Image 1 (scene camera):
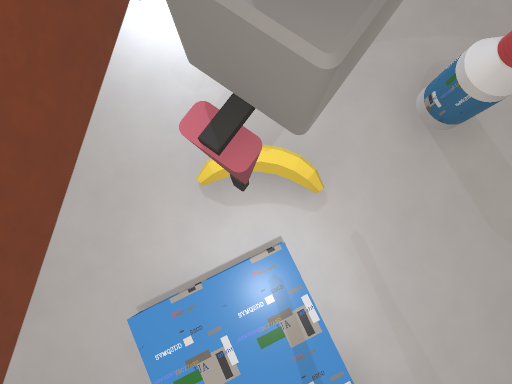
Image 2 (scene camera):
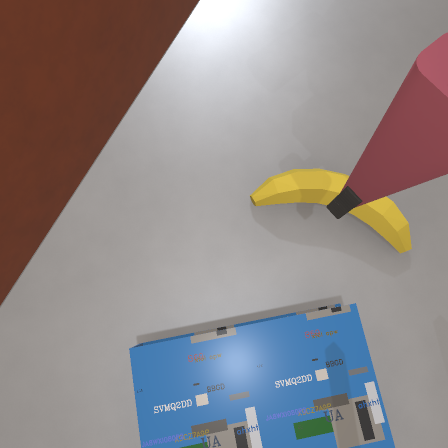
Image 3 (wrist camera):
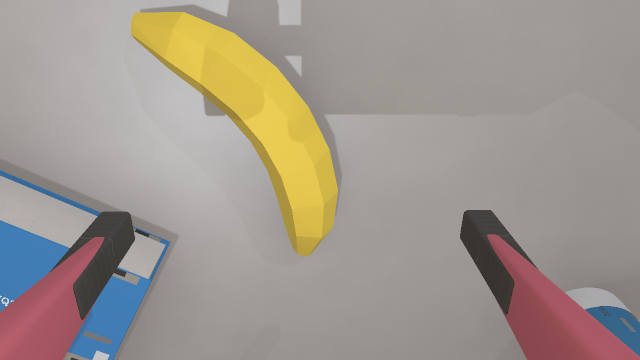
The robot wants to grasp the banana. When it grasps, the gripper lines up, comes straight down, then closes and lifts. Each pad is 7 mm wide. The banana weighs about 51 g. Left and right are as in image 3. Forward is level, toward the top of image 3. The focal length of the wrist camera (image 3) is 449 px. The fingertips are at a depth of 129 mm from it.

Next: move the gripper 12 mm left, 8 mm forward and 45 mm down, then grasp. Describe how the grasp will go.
The fingers miss it, and close on air.

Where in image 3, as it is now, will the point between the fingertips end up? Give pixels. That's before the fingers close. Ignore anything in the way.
[268, 145]
